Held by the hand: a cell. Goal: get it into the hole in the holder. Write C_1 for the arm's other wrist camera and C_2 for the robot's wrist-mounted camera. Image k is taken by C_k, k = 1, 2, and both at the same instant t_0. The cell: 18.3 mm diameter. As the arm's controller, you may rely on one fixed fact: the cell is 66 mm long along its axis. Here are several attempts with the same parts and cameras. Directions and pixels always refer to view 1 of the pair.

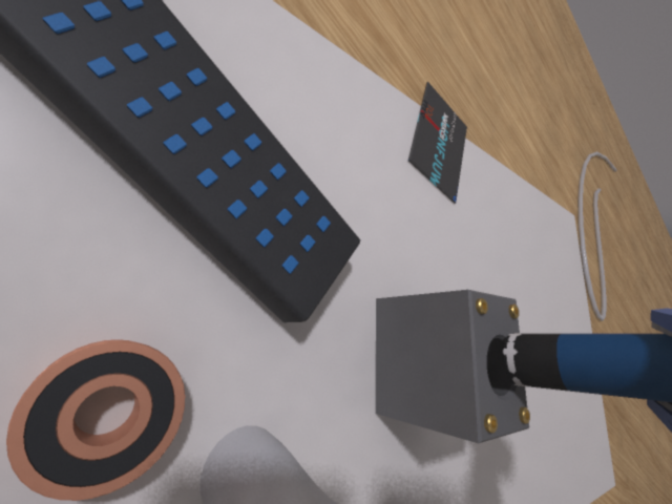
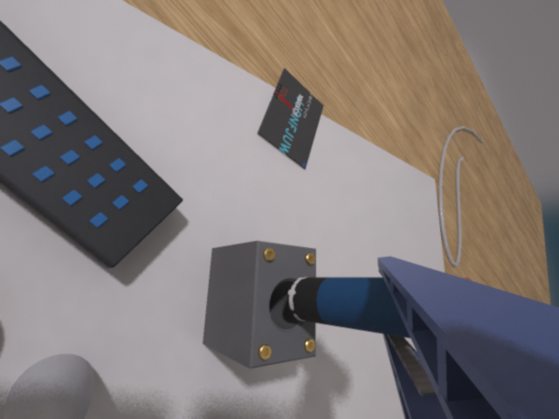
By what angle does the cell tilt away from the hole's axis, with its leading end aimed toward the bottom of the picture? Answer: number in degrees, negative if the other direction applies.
1
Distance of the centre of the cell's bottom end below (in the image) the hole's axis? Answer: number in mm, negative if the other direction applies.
-3.0
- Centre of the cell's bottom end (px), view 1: (513, 359)
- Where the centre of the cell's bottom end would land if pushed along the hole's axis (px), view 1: (510, 358)
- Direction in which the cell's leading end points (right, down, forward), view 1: [-0.65, 0.19, 0.73]

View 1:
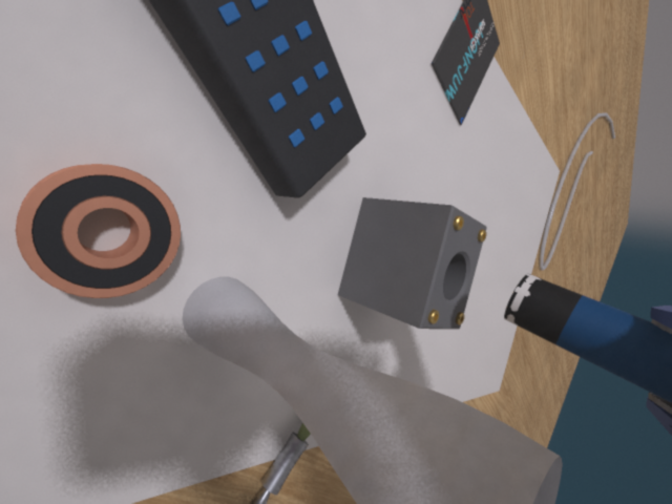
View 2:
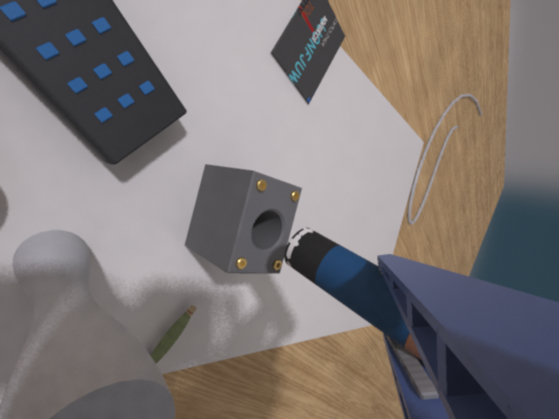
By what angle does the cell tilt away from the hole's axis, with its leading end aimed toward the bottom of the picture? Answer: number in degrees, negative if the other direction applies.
-10
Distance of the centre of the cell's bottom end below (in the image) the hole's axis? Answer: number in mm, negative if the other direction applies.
1.4
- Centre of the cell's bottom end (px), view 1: (515, 296)
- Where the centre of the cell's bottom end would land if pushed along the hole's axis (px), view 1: (453, 279)
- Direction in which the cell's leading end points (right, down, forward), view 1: [-0.69, -0.37, 0.62]

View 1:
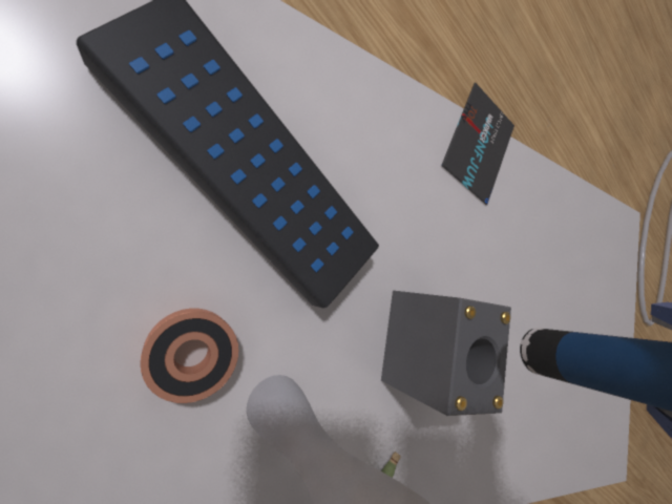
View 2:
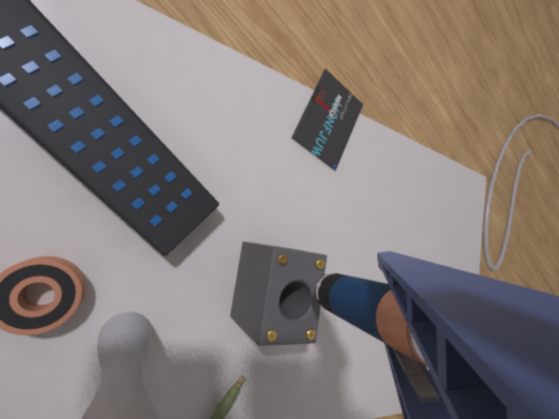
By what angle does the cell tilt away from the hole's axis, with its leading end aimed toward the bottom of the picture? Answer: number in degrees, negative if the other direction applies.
1
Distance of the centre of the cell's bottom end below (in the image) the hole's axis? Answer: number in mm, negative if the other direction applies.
-10.3
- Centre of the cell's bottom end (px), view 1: (538, 350)
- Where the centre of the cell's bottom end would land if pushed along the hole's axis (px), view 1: (496, 341)
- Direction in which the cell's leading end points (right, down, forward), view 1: [-0.22, 0.14, 0.96]
